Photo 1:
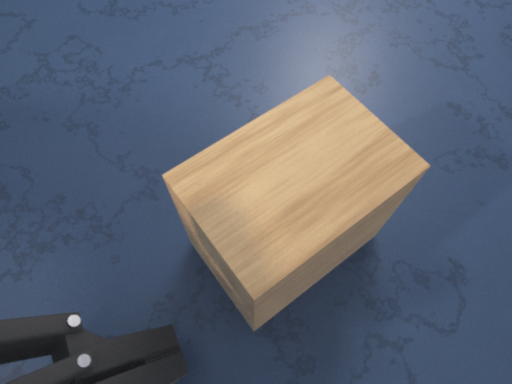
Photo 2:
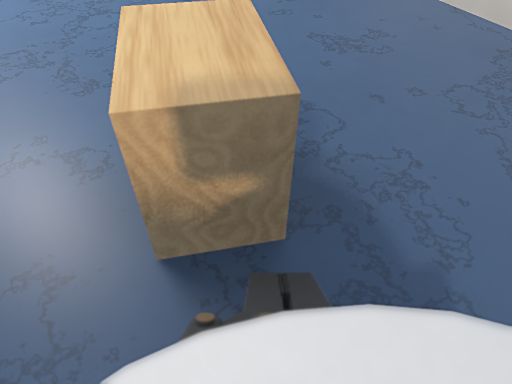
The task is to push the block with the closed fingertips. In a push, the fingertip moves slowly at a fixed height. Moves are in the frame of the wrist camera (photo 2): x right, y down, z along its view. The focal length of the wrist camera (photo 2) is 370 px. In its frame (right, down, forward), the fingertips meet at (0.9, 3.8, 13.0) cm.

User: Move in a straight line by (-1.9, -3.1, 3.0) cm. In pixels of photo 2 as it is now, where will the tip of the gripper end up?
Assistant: (231, 208)

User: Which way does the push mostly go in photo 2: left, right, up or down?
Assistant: up

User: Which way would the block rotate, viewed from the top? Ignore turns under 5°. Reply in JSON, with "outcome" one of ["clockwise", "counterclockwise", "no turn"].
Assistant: {"outcome": "no turn"}
